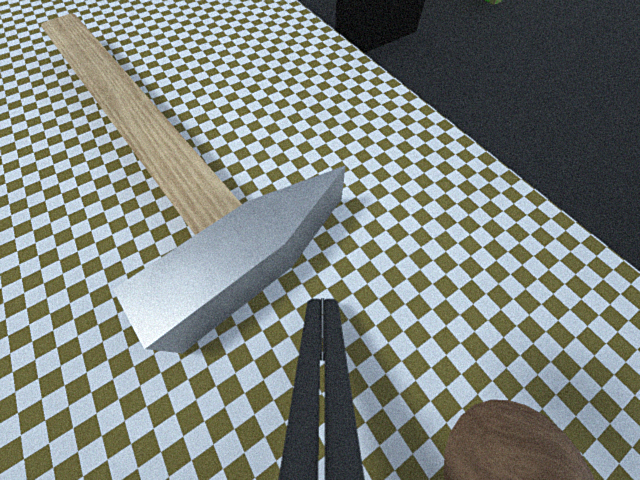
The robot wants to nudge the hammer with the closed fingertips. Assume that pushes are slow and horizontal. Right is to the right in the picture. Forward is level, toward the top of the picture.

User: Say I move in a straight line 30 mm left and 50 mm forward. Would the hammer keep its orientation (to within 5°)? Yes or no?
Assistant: No

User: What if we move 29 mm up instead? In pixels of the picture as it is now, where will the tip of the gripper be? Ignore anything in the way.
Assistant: (322, 282)

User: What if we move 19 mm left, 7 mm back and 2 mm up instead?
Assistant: (279, 316)

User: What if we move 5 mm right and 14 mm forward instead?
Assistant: (333, 273)
